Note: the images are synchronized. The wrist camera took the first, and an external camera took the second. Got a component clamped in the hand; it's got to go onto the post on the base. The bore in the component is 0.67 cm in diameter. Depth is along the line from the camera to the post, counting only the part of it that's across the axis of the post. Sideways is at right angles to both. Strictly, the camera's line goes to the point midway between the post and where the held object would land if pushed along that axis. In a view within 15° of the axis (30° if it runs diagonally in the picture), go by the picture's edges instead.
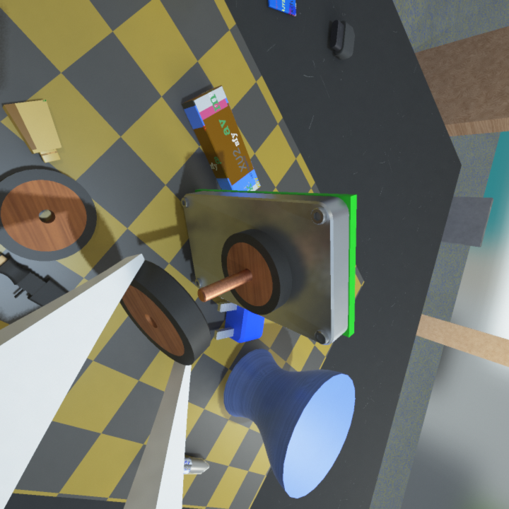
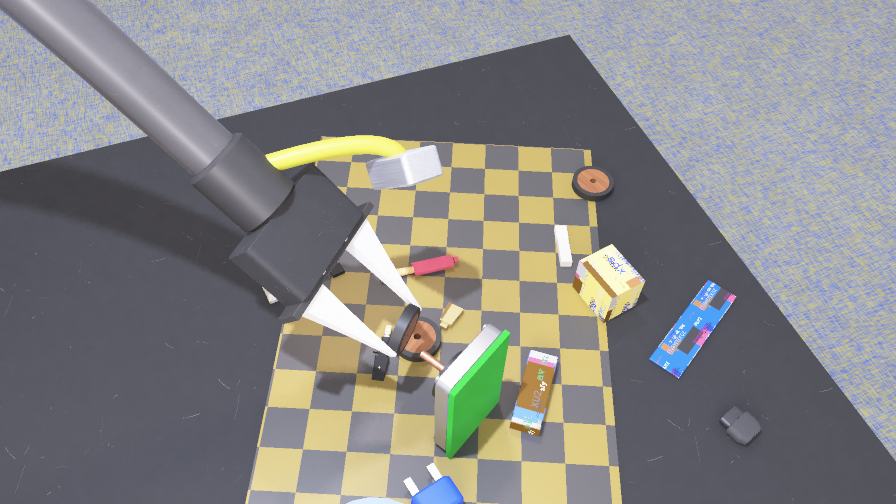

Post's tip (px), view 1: (200, 296)
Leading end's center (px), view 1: (170, 305)
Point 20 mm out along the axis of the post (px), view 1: (159, 314)
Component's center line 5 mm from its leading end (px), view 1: (160, 313)
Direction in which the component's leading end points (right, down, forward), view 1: [0.59, -0.53, 0.61]
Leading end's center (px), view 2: (409, 332)
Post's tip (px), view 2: (421, 353)
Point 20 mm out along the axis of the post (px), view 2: (402, 339)
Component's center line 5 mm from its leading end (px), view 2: (403, 329)
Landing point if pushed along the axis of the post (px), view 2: (425, 344)
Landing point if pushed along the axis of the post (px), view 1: (207, 288)

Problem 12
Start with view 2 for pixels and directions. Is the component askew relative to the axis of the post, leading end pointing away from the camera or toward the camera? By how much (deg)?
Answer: 12.2° away

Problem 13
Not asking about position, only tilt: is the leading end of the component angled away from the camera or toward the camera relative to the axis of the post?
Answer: Away

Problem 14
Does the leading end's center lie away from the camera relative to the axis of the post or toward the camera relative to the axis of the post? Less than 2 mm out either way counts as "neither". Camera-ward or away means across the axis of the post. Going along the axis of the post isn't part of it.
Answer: Toward

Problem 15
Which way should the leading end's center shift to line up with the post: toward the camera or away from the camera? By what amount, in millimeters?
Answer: 3.8 mm away

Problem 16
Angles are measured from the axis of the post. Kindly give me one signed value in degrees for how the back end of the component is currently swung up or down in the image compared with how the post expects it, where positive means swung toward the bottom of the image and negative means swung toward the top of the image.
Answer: +10.6°

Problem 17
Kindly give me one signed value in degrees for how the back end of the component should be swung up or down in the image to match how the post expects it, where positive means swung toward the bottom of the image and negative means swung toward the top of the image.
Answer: -10.6°
